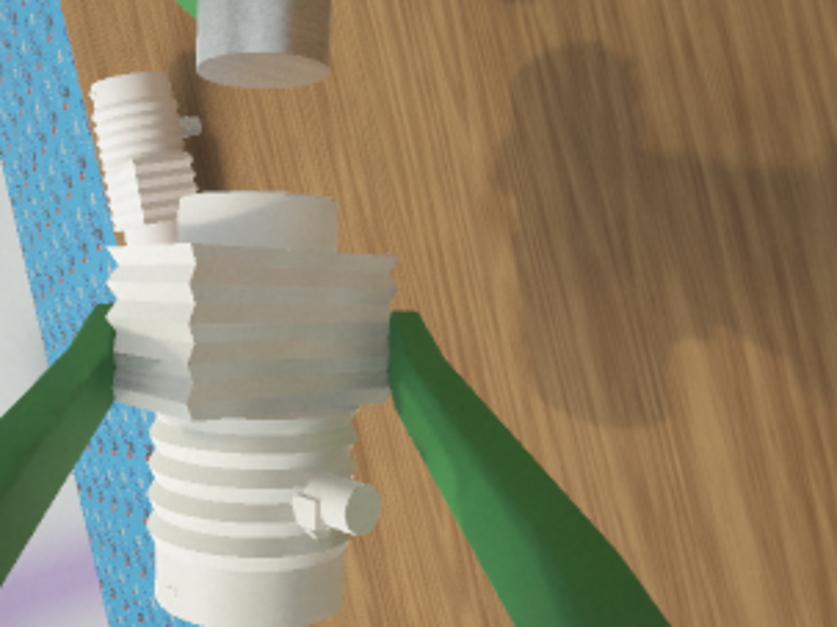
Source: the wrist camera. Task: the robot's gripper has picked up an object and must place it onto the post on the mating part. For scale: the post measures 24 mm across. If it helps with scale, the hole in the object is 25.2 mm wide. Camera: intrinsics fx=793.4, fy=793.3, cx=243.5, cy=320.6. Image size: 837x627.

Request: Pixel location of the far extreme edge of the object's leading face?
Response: (258, 208)

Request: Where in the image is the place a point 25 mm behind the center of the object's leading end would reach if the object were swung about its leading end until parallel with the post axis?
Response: (255, 341)

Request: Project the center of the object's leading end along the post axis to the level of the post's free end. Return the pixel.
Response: (262, 67)

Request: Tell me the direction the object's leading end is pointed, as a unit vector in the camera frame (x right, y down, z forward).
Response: [0.02, -1.00, -0.04]

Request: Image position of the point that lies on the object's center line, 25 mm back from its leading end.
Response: (255, 341)

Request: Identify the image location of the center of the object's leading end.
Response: (258, 200)

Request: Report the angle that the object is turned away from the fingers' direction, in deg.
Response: 62

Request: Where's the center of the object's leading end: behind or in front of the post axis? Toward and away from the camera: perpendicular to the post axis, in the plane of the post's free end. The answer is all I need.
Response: in front

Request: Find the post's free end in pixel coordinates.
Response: (262, 72)
